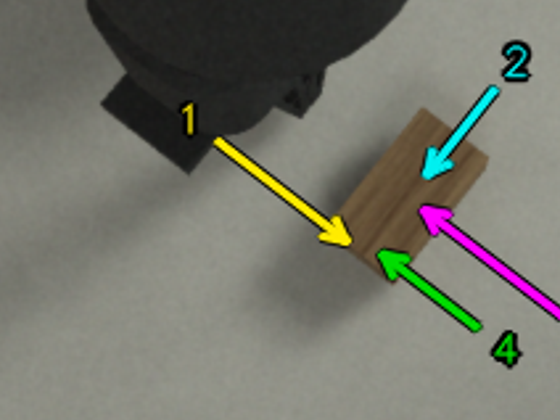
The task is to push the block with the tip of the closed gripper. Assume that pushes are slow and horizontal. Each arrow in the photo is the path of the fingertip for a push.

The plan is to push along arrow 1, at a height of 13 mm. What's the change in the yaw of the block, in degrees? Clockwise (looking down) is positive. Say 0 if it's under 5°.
-17
